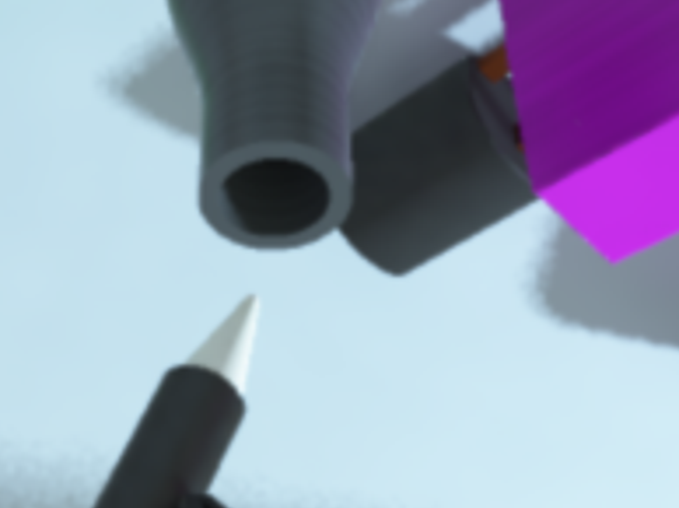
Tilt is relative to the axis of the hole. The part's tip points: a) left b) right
b

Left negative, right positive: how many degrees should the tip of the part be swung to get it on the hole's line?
-21°

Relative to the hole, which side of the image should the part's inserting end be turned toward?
Left

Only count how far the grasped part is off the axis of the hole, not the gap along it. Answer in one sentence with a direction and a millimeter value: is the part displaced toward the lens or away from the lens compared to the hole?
It is displaced 2.9 mm away from the lens.

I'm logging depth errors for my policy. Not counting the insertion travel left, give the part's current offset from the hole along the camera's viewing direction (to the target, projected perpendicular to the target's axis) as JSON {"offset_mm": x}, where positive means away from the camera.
{"offset_mm": 2.9}

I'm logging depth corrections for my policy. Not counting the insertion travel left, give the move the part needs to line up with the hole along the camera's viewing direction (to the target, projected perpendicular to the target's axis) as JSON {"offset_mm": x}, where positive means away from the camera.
{"offset_mm": -2.9}

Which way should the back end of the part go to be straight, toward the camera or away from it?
Toward the camera, by 2°.

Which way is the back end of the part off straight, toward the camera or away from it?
Away from the camera, by 2°.

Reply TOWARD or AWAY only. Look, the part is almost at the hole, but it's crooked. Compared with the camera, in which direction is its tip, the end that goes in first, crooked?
TOWARD

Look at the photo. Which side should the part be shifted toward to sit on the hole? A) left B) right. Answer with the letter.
B

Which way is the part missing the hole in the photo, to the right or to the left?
It's missing it to the left.

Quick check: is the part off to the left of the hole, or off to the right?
It's off to the left.
